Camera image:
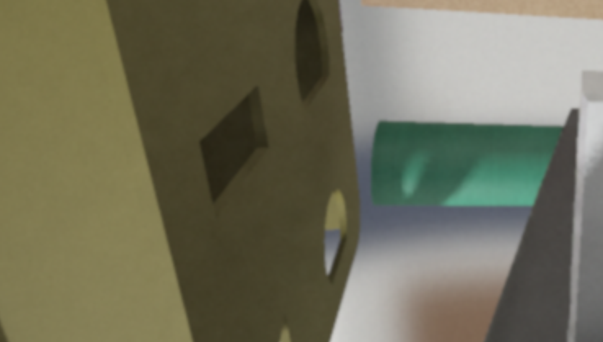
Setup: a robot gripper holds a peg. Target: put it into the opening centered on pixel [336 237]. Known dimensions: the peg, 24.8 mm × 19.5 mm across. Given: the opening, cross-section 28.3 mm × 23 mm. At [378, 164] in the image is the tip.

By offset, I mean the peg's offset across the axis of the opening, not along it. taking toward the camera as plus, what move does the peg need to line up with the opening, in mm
-14.9 mm

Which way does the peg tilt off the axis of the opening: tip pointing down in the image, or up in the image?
up

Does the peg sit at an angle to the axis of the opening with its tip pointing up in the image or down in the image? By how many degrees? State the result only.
3 degrees up

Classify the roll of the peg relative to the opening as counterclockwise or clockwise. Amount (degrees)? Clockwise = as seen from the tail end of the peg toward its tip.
3 degrees counterclockwise

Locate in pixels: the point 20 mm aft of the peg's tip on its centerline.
[450, 165]

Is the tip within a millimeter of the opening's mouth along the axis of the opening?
no

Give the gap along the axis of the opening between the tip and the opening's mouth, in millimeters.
14.3

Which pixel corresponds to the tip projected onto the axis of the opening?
[386, 233]

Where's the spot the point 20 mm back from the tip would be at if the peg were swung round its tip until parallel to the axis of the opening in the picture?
[450, 161]

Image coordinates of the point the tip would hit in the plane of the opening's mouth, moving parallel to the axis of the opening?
[324, 166]
